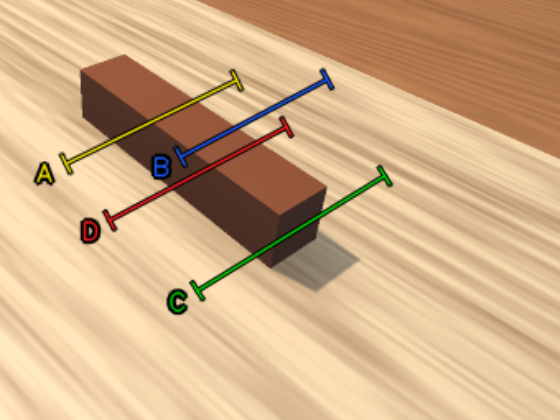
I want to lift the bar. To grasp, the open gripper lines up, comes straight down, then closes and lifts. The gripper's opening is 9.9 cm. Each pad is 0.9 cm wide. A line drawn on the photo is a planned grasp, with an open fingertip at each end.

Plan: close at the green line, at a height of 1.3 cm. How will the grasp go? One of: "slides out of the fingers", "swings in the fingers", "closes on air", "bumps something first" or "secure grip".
secure grip
